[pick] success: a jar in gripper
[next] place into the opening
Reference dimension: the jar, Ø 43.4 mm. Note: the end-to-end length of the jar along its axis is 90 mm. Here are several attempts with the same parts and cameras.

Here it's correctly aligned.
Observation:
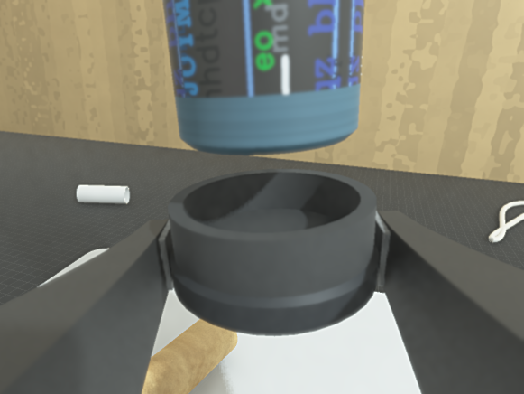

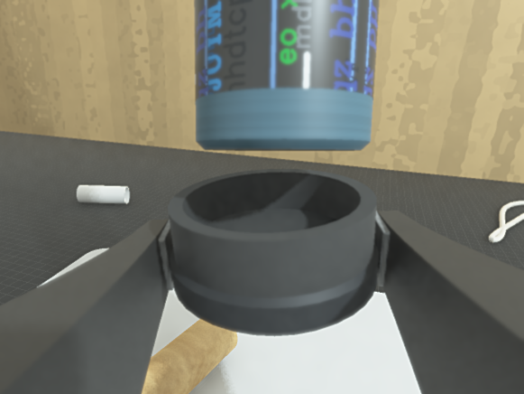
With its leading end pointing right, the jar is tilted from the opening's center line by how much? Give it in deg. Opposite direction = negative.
-3

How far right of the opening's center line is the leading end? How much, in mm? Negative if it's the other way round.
3

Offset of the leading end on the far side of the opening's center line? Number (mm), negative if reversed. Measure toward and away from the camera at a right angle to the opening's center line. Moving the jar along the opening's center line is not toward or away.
1
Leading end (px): (280, 150)
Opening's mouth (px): (269, 196)

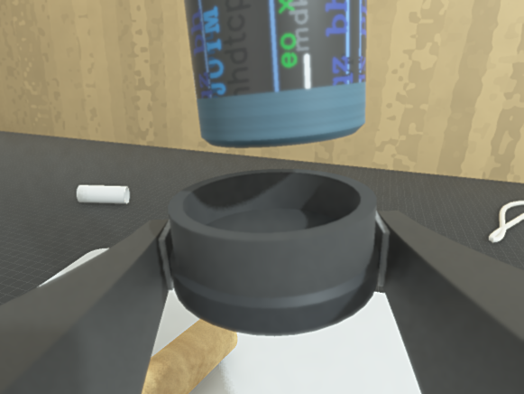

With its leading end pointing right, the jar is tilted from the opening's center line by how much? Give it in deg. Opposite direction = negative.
2

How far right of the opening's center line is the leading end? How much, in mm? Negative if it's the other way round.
4

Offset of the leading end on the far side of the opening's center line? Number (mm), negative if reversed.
8
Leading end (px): (281, 135)
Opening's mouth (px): (269, 196)

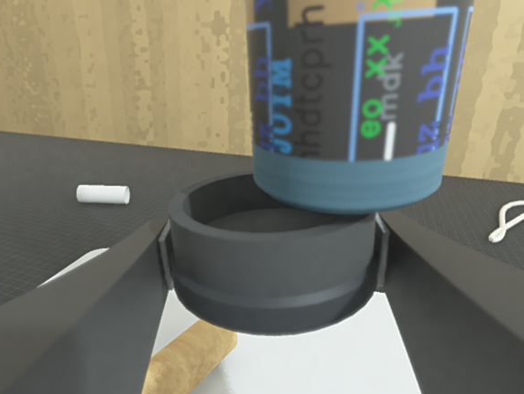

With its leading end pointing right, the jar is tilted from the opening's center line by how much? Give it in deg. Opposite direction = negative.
-1

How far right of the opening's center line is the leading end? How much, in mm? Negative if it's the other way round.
18

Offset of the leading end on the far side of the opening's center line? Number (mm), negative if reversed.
-3
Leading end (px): (341, 179)
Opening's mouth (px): (269, 196)

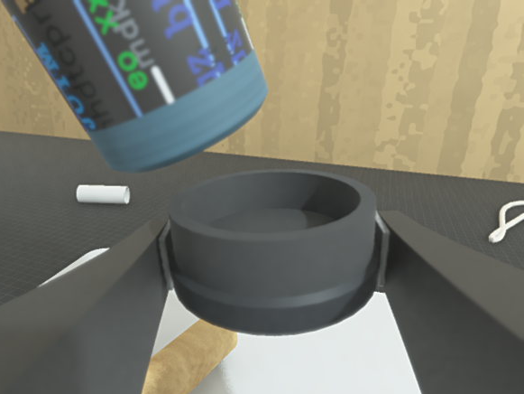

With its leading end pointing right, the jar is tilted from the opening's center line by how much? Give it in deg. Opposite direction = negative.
19

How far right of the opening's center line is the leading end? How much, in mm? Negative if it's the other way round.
-19

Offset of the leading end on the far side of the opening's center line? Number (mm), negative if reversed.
1
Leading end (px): (189, 129)
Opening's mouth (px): (269, 196)
